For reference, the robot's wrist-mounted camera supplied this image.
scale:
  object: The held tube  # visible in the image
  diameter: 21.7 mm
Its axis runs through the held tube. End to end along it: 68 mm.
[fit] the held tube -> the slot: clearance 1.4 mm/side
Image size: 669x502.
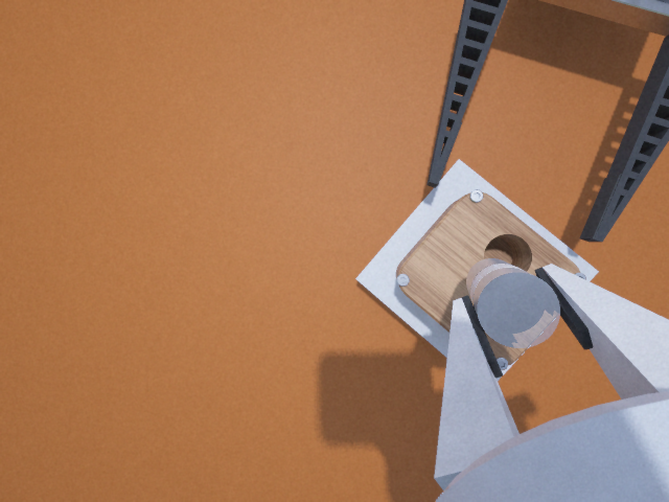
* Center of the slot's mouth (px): [507, 257]
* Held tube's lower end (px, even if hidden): [491, 282]
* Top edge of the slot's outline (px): [511, 234]
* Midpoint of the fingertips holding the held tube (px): [503, 290]
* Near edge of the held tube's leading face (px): [469, 278]
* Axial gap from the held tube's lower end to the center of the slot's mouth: 0.0337 m
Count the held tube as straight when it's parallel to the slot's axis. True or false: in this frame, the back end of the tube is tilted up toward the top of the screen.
False
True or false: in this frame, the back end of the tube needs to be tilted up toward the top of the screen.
True
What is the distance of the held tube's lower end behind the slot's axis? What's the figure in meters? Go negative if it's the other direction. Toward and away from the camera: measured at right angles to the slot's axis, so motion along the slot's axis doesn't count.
-0.0154
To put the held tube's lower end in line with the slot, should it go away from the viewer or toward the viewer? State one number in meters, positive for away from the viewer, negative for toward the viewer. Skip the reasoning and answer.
0.0154
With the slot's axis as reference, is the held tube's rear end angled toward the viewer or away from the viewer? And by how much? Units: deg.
Toward, 9°
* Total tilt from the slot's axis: 9°
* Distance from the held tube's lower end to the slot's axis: 0.0203 m
